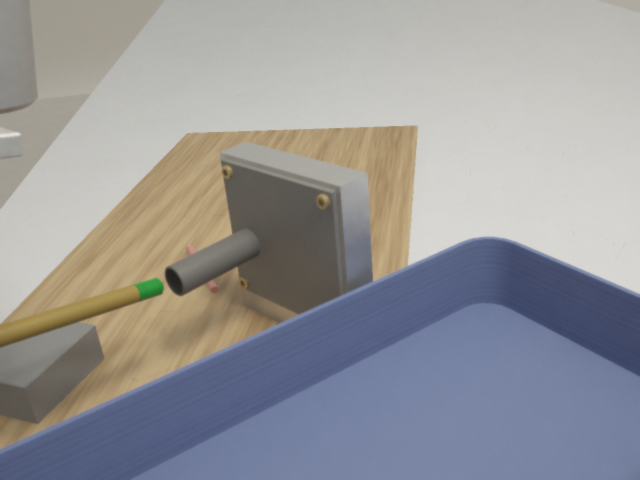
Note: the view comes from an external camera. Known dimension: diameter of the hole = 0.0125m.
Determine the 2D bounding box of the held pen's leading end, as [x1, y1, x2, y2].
[155, 279, 163, 292]
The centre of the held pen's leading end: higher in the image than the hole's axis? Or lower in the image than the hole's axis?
higher
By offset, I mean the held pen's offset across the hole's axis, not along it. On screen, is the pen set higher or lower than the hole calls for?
higher
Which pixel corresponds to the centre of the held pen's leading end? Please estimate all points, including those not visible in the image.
(159,285)
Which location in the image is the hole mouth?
(174,281)
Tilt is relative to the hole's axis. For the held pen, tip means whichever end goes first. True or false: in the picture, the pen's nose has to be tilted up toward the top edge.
True
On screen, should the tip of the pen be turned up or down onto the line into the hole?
up
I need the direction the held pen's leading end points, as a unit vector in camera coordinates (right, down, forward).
[0.67, -0.22, 0.71]
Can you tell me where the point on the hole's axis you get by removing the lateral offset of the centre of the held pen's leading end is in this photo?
(160,288)
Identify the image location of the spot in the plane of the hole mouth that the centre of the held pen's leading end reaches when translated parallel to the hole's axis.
(172,279)
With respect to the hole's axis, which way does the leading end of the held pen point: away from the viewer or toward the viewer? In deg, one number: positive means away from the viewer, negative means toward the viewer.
+8
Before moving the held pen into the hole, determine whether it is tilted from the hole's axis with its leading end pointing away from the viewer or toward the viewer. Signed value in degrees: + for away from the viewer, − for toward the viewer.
+8
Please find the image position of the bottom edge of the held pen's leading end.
(162,292)
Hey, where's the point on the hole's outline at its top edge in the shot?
(167,269)
